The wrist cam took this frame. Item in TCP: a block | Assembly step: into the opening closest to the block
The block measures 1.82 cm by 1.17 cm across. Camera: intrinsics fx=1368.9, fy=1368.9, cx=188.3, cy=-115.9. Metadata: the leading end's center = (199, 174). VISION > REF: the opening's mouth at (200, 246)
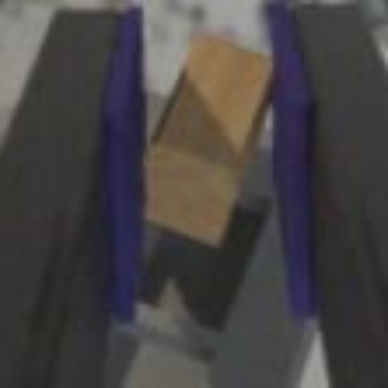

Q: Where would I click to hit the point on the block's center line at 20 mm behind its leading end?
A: (216, 106)

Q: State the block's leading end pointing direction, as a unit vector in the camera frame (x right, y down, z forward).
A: [-0.10, 0.59, 0.80]

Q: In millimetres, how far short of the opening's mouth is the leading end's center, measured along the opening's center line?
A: 7.3 mm

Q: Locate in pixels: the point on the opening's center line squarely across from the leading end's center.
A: (199, 221)

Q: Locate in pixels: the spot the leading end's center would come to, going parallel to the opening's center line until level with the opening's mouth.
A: (200, 200)

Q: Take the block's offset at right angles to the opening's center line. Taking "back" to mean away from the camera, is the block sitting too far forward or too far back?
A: too far back

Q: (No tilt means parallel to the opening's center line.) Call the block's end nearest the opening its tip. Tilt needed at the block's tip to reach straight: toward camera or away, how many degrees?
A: Toward, 5°

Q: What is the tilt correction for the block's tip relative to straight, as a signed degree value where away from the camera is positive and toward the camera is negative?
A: -5°

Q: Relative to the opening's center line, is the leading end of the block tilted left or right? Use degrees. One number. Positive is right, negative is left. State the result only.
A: -7

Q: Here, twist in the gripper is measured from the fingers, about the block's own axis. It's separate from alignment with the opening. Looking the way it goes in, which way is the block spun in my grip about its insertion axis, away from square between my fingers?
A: Clockwise

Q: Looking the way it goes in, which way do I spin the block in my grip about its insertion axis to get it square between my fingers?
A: Counterclockwise

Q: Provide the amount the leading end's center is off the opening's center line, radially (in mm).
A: 7.0 mm
